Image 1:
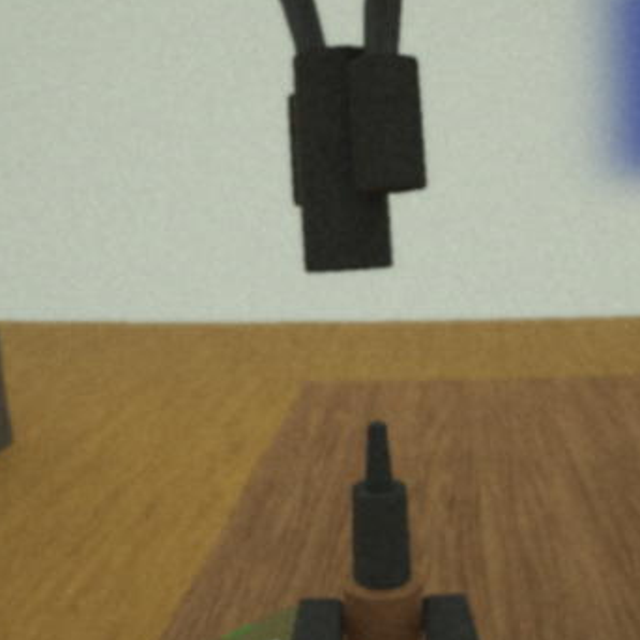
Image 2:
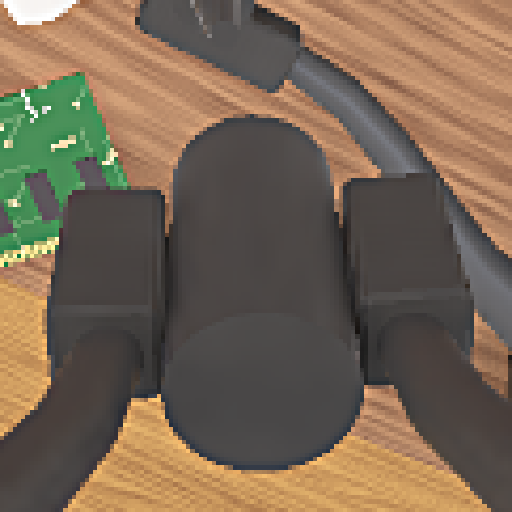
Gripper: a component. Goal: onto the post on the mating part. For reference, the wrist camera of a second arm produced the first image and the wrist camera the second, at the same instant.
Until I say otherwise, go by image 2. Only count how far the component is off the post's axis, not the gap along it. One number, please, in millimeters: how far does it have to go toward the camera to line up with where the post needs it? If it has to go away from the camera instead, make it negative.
+3.6 mm
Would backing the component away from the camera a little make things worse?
Yes
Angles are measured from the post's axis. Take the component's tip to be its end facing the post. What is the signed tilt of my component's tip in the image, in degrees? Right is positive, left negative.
5°
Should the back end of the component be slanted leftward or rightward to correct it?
It should be slanted rightward.
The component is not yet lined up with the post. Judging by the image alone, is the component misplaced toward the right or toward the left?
Toward the left
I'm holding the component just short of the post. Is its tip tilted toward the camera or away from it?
Away from the camera.
